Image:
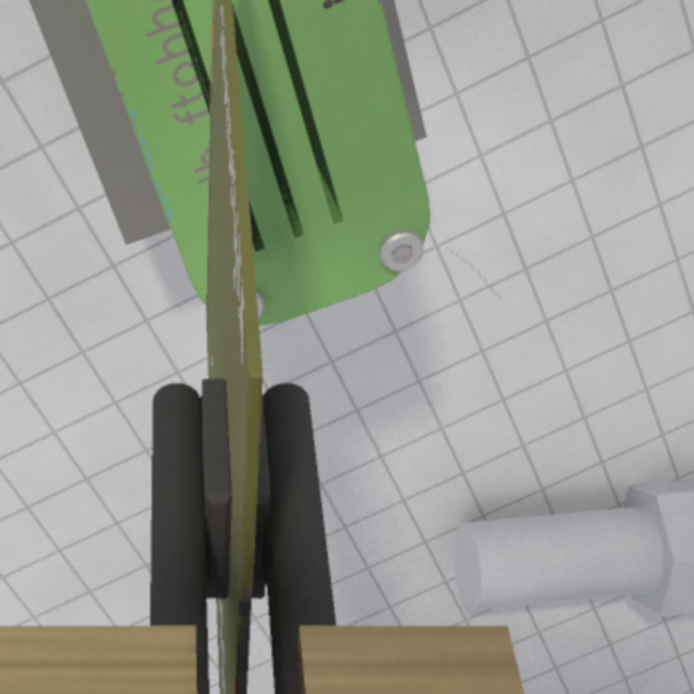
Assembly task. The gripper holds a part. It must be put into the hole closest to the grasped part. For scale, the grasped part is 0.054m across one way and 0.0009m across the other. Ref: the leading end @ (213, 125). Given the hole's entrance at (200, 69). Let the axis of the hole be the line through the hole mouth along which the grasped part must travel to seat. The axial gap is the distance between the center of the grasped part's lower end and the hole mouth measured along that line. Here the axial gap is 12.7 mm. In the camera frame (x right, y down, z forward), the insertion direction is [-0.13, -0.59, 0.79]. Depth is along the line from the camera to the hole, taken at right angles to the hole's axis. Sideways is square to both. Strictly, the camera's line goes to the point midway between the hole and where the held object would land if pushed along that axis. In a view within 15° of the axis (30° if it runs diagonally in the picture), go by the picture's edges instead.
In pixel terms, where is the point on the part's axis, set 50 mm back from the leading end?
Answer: (226, 380)

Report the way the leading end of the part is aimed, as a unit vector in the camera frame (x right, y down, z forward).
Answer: [0.00, -0.63, 0.78]

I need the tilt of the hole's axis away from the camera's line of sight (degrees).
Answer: 24 deg

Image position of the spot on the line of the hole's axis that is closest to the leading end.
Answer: (216, 112)

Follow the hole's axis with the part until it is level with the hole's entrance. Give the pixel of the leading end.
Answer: (197, 81)

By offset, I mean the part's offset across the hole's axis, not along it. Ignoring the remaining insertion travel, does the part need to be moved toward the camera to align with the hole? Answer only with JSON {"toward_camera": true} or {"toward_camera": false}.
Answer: {"toward_camera": true}

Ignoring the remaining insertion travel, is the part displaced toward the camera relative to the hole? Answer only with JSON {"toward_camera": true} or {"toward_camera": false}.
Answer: {"toward_camera": false}

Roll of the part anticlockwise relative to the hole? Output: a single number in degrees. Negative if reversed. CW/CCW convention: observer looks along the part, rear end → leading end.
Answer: -18

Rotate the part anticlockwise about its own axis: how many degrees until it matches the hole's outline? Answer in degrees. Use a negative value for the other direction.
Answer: 18

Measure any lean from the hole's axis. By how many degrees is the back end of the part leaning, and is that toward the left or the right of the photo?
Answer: 8°, toward the left.

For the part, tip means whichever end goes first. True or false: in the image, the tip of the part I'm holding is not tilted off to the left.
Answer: True

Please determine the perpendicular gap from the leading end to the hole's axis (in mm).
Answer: 1.6 mm
